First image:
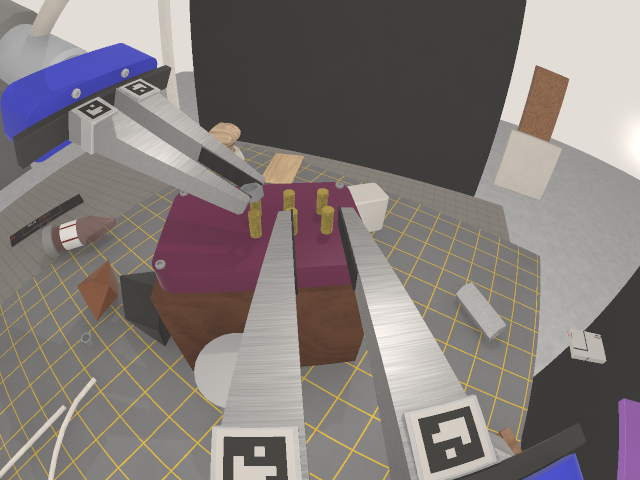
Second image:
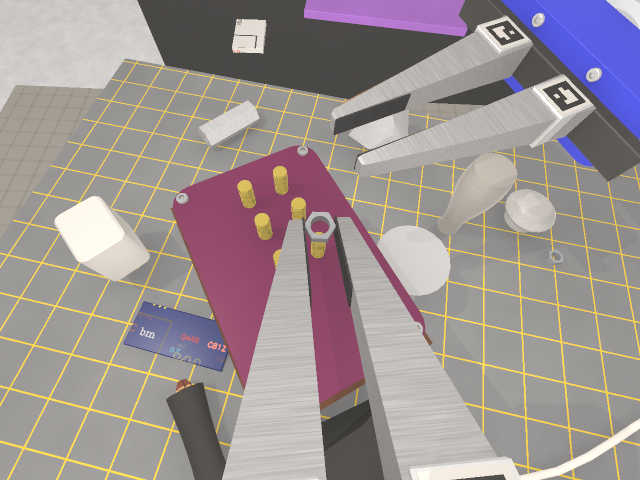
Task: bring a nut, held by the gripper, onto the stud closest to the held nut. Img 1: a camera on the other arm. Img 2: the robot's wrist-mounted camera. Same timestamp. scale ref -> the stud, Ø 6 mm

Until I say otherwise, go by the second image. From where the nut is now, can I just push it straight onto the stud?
No. Swing the nut's upper end 10° away from the viewer, pivoting on its lower end. Then push it straight on.
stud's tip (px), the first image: (254, 212)
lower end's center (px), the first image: (252, 198)
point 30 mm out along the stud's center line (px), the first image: (249, 154)
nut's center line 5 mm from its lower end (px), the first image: (249, 188)
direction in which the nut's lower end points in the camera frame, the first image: [0.11, 0.81, 0.58]
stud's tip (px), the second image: (319, 238)
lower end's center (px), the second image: (319, 229)
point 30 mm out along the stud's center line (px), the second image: (322, 195)
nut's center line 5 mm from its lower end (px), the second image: (320, 225)
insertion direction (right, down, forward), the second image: [-0.03, 0.41, 0.91]
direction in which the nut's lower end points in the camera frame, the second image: [0.00, 0.25, 0.97]
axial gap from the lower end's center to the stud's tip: 8 mm
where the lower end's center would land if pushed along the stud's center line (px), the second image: (319, 239)
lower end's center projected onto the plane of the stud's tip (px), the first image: (253, 212)
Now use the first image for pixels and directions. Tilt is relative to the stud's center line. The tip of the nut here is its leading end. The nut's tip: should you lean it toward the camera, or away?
away
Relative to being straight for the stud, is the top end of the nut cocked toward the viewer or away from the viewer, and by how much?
Away from the viewer, 7°
